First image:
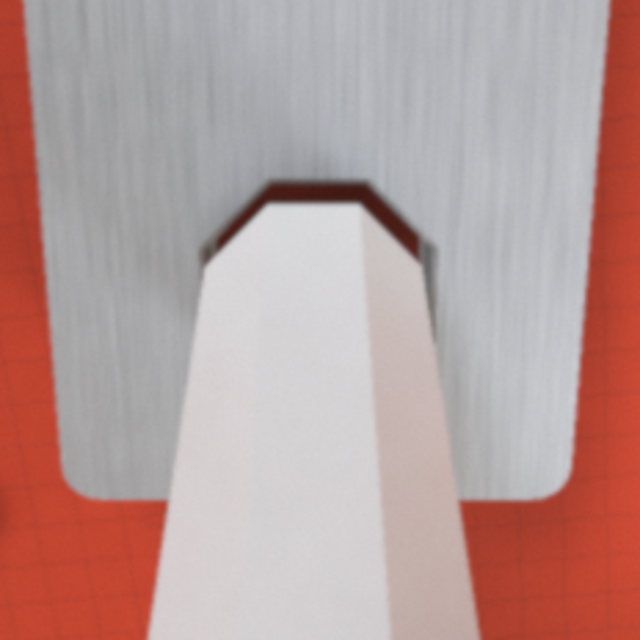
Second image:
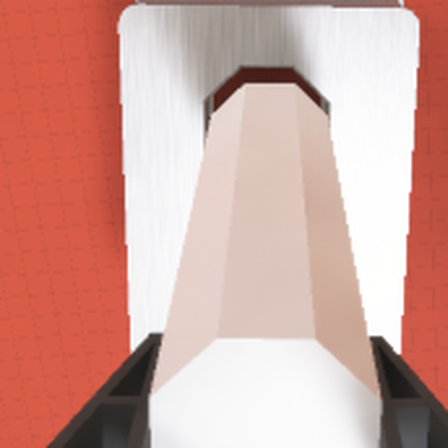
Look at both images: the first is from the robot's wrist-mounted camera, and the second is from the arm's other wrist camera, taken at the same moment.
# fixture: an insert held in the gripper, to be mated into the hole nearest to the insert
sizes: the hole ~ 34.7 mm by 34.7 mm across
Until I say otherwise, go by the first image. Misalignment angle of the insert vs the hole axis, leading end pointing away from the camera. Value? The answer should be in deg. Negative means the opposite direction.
-1
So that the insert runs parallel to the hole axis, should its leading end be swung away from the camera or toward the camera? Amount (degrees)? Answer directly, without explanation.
Away, 1°
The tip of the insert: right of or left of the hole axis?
Left
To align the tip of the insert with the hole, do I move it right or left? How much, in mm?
Right, 1 mm
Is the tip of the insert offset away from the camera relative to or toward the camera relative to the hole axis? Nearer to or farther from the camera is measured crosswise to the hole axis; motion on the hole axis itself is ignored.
Toward
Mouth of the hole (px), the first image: x=318, y=295
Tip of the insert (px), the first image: x=313, y=309
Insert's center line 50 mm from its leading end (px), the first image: x=313, y=450
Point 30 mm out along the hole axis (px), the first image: x=319, y=368
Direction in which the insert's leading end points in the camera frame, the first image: [0.00, -0.53, 0.85]
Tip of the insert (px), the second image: x=269, y=138
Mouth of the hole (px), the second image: x=266, y=127
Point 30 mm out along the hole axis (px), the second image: x=266, y=165
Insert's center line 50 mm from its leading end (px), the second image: x=268, y=210
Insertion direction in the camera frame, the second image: [0.00, -0.30, 0.95]
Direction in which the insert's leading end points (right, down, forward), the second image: [0.00, -0.29, 0.96]
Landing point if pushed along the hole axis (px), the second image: x=269, y=129
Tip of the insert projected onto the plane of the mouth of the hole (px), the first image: x=313, y=291
